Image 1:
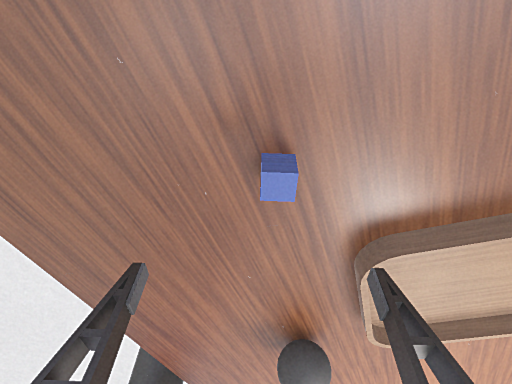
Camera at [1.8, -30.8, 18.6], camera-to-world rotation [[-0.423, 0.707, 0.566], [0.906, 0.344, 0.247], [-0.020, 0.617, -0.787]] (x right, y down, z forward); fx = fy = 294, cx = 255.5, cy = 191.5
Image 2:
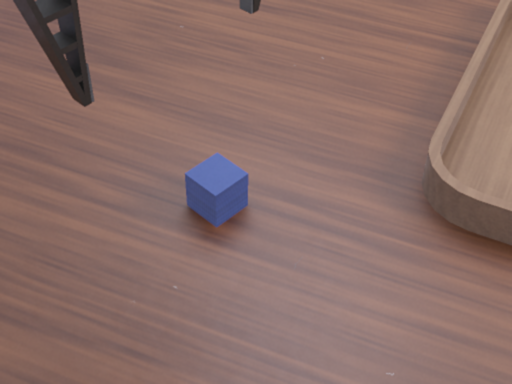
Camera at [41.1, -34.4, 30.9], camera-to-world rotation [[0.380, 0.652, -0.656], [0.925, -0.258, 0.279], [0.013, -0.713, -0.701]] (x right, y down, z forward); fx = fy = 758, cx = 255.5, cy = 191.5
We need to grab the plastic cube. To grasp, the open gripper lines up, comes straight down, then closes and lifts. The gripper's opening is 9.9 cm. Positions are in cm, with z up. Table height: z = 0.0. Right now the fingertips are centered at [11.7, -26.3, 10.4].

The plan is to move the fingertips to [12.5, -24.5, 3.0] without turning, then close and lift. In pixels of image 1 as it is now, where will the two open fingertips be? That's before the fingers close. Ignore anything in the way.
[205, 192] and [351, 195]

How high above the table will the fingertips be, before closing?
3.0 cm

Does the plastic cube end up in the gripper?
No.
